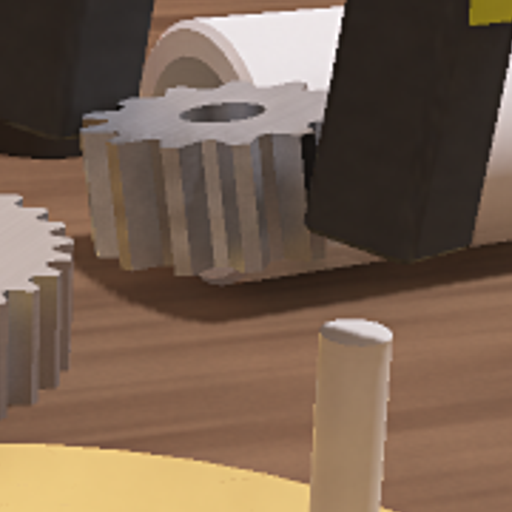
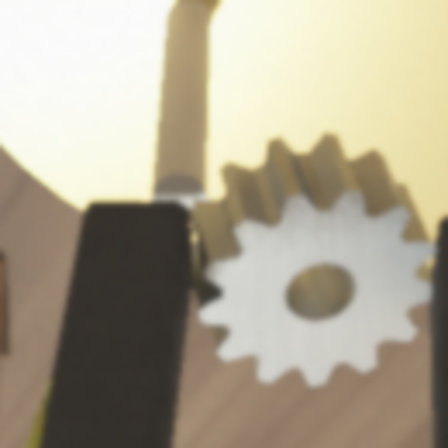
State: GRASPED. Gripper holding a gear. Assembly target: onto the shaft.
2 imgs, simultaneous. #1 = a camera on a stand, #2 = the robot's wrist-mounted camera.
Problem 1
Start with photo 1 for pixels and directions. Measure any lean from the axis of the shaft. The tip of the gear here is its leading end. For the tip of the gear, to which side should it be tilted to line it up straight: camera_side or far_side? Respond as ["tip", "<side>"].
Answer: ["tip", "far_side"]
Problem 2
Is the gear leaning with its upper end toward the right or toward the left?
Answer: Its upper end is leaning toward the left.
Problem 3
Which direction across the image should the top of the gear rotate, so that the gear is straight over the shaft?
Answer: Right
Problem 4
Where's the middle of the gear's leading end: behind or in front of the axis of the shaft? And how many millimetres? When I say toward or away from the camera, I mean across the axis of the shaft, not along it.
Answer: Behind, 6 mm
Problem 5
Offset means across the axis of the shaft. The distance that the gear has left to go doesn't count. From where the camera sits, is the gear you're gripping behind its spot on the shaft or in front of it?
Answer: Behind
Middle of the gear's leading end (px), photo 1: (235, 234)
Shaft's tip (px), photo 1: (355, 332)
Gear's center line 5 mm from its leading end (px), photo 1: (229, 171)
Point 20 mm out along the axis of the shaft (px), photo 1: (372, 79)
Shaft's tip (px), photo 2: (178, 197)
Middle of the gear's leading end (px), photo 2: (299, 230)
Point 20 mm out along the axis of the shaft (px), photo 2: (172, 333)
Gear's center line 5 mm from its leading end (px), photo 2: (310, 261)
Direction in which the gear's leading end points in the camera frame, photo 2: [-0.20, -0.67, 0.71]
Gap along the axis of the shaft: 5 mm
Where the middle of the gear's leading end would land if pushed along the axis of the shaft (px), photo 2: (297, 198)
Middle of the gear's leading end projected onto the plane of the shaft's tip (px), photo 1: (232, 296)
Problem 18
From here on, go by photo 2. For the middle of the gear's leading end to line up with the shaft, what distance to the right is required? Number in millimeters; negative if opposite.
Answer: -11
